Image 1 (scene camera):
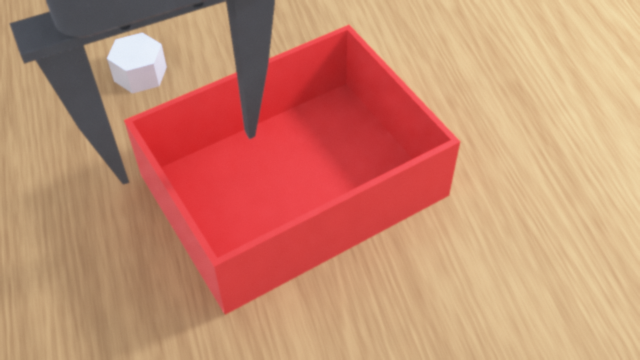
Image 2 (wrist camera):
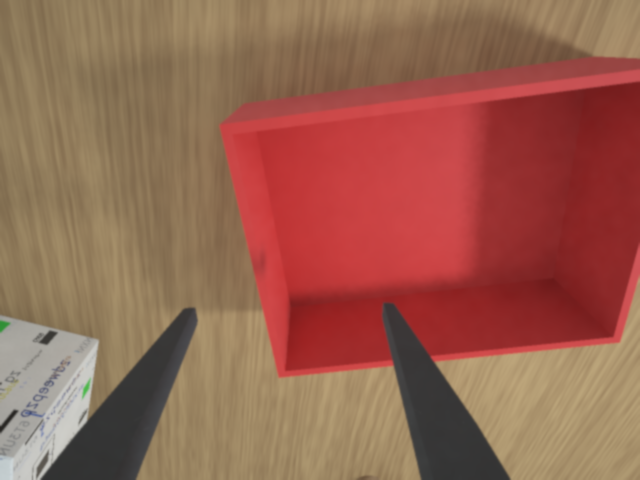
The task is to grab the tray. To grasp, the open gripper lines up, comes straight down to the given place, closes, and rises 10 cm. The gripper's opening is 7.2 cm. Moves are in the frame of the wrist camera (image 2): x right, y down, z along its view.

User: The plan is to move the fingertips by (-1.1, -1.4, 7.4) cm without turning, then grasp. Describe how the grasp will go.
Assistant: It's held firmly, and lifts cleanly.

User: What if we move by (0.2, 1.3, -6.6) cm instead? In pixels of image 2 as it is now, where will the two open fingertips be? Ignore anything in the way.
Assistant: (109, 430) and (440, 421)

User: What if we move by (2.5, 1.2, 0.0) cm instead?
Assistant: (260, 344) and (445, 339)
